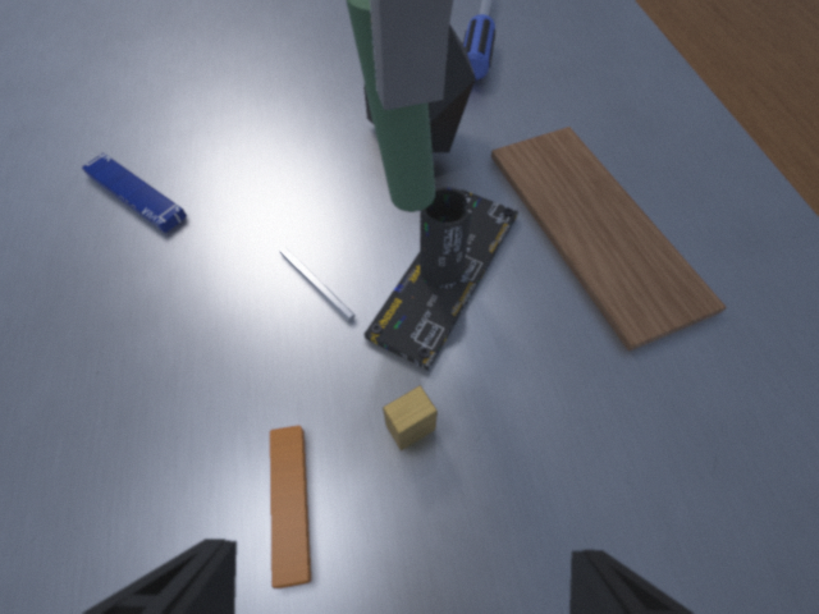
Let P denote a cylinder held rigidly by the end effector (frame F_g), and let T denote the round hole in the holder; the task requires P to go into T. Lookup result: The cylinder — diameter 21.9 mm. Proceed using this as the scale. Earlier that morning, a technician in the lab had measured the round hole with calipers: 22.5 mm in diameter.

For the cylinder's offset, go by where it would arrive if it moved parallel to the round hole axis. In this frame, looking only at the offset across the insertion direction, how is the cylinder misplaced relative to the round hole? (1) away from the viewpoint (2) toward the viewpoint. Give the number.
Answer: 2
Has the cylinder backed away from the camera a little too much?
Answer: No
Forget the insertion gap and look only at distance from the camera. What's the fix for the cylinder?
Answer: Move it away from the camera.
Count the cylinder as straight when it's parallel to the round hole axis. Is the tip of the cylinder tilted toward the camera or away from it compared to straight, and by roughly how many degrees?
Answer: Away from the camera, 6.8°
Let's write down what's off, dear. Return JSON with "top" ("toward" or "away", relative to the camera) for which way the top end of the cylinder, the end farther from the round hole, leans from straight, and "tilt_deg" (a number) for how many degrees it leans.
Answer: {"top": "toward", "tilt_deg": 6.8}
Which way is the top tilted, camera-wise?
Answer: Toward the camera.
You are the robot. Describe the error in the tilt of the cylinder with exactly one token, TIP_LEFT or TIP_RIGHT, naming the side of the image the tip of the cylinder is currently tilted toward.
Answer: TIP_RIGHT
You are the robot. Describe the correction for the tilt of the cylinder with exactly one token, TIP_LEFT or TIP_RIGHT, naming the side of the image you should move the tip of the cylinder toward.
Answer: TIP_LEFT
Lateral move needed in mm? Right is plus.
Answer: 16.9 mm
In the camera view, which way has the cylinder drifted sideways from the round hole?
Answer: To the left
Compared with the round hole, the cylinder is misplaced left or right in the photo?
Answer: Left
